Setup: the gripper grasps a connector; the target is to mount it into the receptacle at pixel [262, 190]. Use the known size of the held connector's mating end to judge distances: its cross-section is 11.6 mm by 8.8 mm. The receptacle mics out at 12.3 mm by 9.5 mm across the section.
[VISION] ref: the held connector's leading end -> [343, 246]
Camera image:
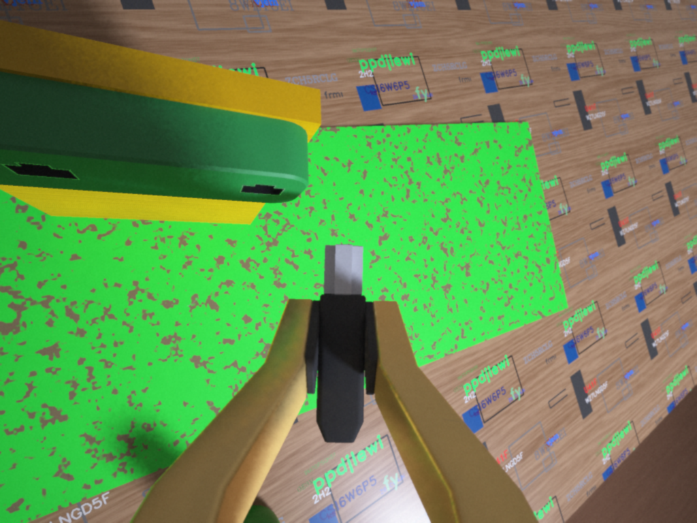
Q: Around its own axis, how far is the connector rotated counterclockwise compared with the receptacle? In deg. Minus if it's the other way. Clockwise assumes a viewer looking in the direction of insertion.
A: 23
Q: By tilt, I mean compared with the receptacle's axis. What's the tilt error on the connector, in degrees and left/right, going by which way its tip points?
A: 4° right
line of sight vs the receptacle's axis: 73 deg
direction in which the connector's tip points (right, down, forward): [0.02, -0.99, 0.11]
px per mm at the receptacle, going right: 3.2
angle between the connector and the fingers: 52 deg
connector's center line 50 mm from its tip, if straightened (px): [349, 411]
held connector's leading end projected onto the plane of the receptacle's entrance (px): [341, 187]
